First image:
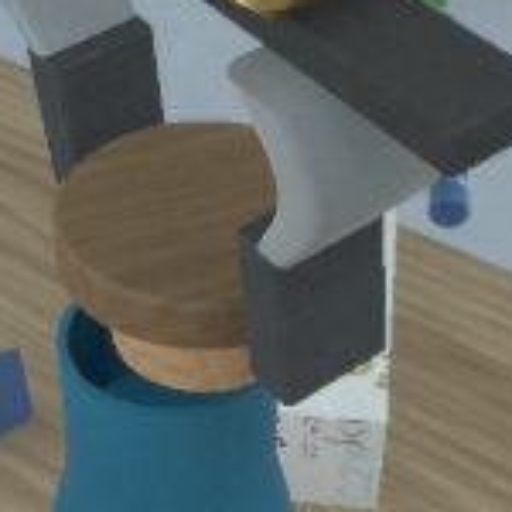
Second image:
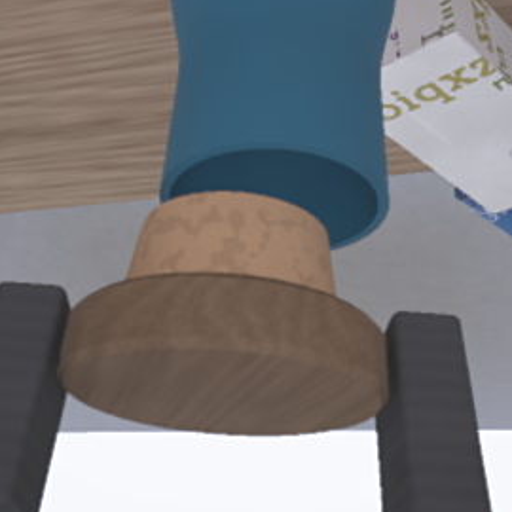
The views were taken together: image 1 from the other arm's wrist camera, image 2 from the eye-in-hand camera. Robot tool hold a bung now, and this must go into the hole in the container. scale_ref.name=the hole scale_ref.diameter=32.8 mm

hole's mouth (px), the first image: (169, 334)
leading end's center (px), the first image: (204, 325)
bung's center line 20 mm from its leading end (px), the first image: (205, 225)
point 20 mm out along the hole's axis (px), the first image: (167, 237)
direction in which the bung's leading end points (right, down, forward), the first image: [0.00, 0.78, 0.63]
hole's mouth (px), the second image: (273, 206)
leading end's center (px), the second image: (235, 239)
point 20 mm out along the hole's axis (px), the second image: (267, 332)
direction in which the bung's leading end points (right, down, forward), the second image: [0.06, -0.80, 0.60]
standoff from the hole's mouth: 4.6 mm
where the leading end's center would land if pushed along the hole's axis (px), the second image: (237, 213)
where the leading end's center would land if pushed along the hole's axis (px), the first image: (204, 346)

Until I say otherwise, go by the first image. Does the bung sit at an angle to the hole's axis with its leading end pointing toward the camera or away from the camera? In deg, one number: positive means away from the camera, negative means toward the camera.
0

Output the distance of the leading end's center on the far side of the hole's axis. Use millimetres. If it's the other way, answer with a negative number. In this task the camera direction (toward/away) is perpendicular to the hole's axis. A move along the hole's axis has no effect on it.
-2.9

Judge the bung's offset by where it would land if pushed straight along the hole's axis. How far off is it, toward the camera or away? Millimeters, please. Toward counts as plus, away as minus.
+2.9 mm
